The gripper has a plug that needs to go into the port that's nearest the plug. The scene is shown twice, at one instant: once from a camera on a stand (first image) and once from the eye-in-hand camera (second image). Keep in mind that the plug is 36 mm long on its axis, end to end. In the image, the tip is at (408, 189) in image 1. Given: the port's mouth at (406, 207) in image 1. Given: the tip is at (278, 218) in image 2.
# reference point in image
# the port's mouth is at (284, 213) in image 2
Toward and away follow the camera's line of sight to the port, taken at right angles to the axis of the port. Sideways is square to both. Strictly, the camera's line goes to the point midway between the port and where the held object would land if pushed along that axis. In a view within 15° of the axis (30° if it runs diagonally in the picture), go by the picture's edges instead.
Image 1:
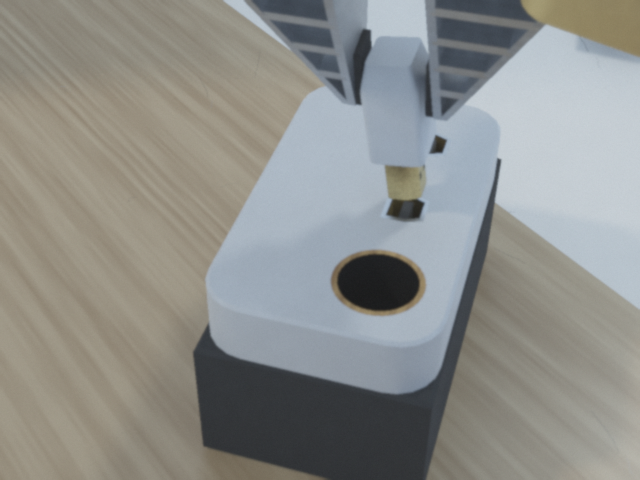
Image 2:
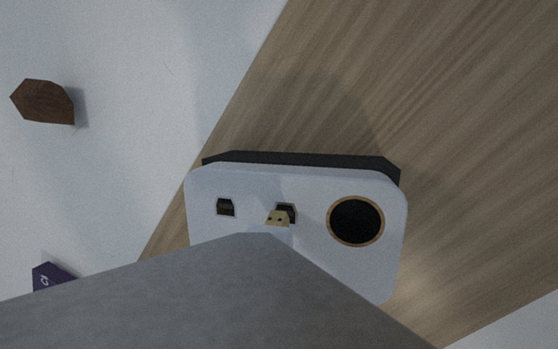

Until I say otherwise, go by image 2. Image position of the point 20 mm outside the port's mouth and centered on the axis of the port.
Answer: (269, 242)
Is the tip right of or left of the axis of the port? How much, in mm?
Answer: 1.1 mm left
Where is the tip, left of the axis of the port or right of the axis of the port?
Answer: left
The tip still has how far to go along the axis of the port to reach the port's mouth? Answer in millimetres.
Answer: 4.4 mm
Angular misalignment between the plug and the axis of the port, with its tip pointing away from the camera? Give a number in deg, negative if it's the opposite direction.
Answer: -6
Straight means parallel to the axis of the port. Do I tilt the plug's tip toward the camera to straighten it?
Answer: No.
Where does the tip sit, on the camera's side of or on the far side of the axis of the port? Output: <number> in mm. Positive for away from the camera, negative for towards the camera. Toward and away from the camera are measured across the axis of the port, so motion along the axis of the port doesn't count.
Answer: 0.6
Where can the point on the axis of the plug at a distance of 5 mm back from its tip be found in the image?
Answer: (275, 226)
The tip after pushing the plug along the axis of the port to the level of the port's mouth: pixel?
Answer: (281, 213)
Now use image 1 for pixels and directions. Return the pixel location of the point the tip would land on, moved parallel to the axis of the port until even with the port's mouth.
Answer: (407, 204)
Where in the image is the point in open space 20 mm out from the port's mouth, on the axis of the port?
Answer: (412, 136)
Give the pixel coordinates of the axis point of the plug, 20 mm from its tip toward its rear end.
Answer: (400, 116)
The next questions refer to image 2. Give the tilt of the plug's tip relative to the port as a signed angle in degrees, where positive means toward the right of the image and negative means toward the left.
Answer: -6°
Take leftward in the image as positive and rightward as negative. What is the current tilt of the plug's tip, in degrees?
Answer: 6°
